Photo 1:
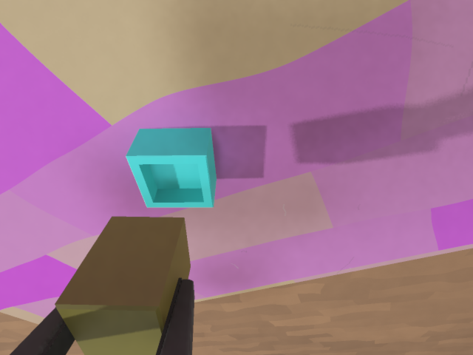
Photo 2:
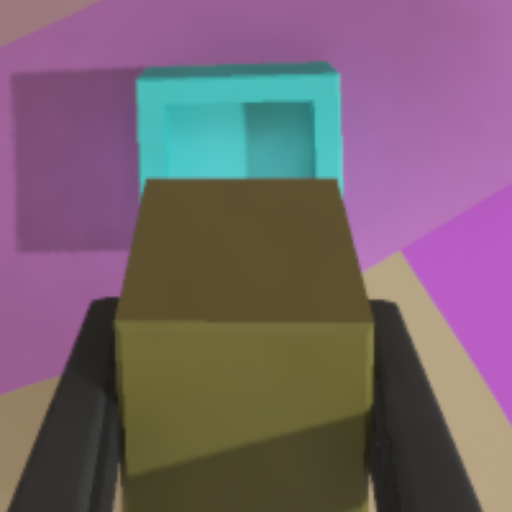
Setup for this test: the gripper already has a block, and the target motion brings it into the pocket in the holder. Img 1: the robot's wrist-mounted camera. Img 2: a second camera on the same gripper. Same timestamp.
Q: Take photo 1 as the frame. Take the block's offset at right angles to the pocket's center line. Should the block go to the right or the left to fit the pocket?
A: It should go to the right.
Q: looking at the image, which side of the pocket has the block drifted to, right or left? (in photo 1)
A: left
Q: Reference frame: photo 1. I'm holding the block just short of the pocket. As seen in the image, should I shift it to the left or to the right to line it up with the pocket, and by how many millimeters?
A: To the right, 1 mm
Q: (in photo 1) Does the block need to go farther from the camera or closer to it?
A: Farther from the camera, by 3 mm.
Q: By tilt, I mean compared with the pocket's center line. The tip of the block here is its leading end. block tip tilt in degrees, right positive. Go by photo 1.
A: 4
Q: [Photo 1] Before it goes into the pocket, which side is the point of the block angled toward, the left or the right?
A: It's angled toward the right.
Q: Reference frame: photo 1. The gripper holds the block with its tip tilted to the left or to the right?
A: The tip is tilted to the right.
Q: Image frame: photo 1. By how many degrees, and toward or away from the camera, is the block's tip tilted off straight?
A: 12 degrees, away from the camera.
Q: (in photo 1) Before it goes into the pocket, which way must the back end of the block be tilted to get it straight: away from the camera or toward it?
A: The back end must be tilted 12° away from the camera.
